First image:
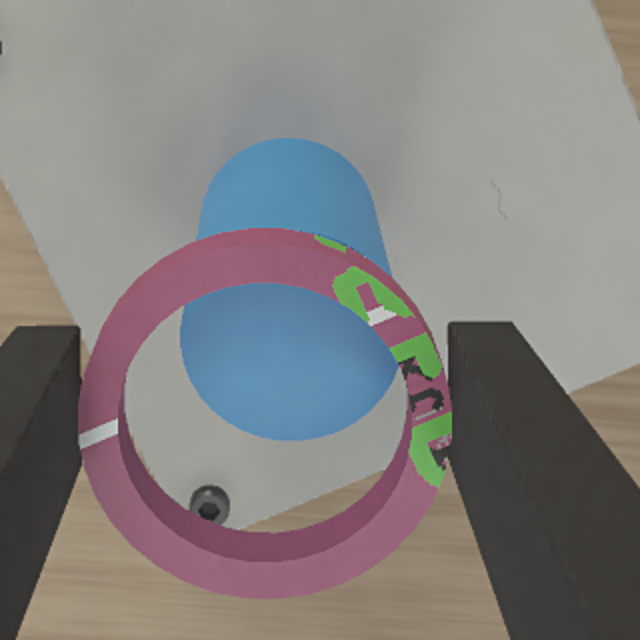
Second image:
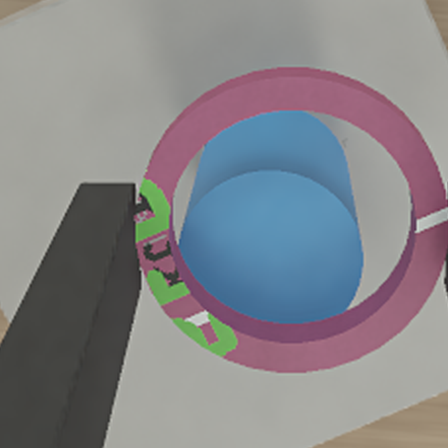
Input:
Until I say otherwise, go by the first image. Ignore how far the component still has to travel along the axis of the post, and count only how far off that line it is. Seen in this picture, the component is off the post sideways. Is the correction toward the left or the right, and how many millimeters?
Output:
Toward the right, 3 mm

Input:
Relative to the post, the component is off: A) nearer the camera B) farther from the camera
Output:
B

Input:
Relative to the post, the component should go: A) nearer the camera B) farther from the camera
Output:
A

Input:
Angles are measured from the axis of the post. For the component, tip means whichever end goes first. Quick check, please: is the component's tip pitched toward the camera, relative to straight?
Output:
No

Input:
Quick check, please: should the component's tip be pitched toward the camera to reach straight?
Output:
Yes

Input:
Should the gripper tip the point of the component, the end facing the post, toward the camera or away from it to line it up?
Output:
Toward the camera
